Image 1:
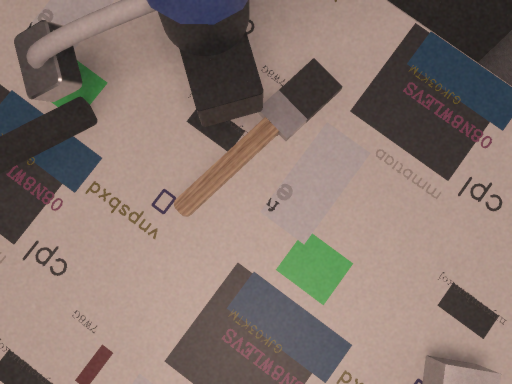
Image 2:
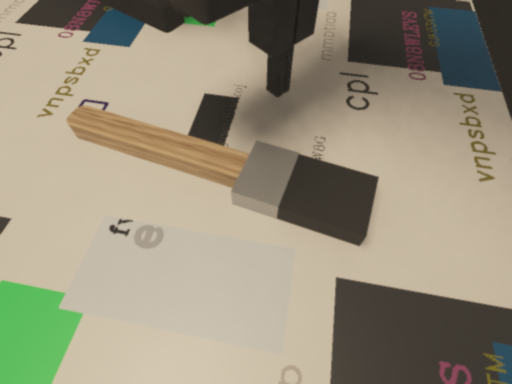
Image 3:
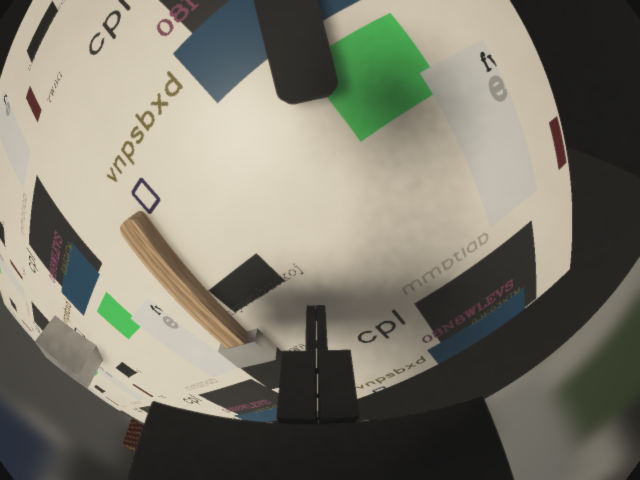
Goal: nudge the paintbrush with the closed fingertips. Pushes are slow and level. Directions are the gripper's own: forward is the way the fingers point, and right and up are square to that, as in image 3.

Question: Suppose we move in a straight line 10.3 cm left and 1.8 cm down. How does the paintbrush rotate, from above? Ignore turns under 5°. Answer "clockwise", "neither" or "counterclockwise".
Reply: counterclockwise
